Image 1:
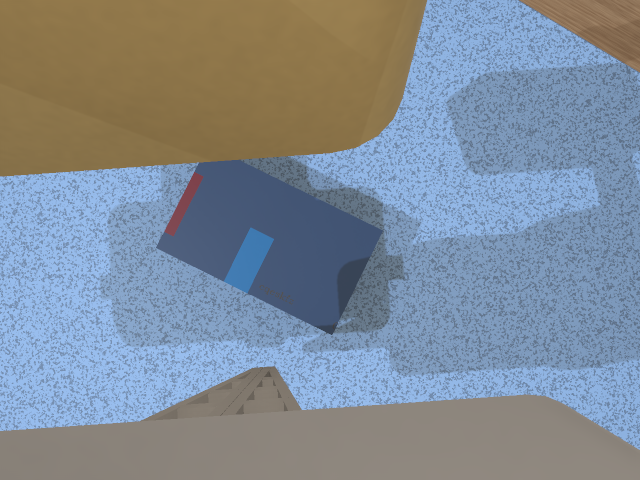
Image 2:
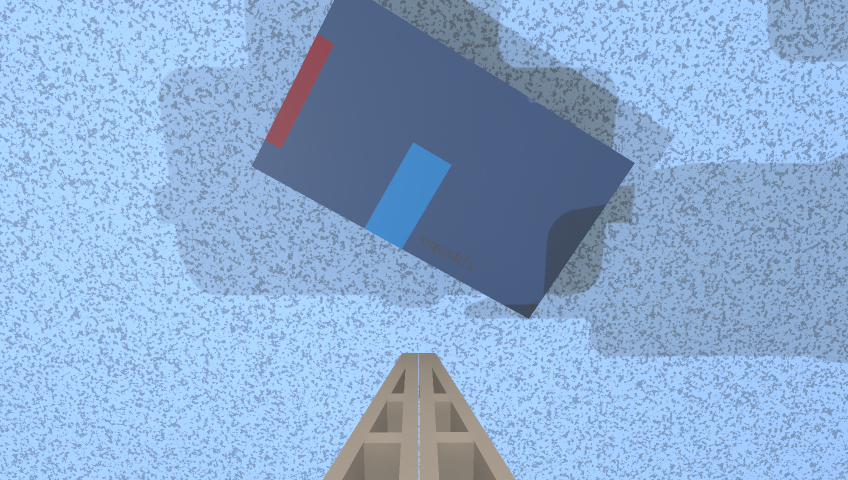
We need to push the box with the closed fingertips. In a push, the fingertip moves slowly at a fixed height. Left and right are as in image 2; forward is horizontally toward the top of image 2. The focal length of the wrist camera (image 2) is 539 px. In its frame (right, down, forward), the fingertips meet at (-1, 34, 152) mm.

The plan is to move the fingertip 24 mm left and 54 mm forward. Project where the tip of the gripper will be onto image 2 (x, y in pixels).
(324, 169)

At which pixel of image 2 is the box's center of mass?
(441, 157)

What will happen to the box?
It slides, and turns clockwise by about 15° (seen from above).

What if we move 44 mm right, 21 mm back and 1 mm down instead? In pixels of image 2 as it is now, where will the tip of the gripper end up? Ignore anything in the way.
(568, 421)

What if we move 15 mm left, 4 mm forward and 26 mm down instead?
(372, 310)
